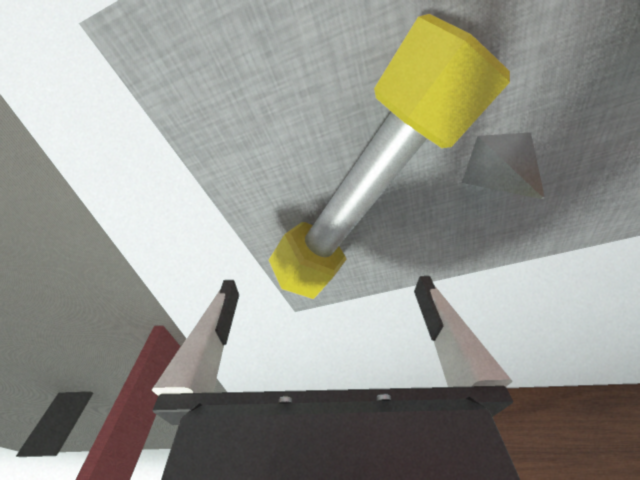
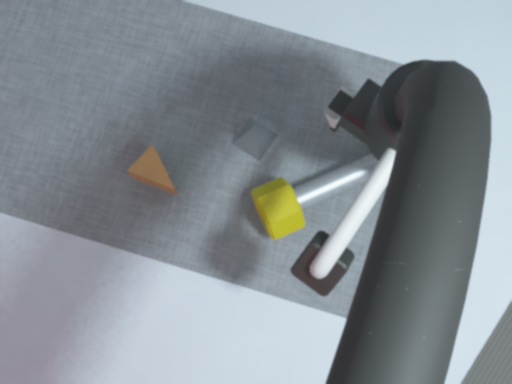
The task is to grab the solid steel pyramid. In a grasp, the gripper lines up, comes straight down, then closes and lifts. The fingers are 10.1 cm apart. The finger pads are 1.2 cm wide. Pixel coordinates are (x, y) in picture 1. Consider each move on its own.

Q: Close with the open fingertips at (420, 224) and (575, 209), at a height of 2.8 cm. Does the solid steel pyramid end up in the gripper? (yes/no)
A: no

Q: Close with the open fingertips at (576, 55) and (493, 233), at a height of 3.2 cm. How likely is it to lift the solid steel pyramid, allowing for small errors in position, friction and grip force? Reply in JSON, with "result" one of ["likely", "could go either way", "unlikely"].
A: {"result": "likely"}

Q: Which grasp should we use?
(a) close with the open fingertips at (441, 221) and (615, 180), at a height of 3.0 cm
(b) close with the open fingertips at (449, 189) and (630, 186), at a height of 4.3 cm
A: (b)
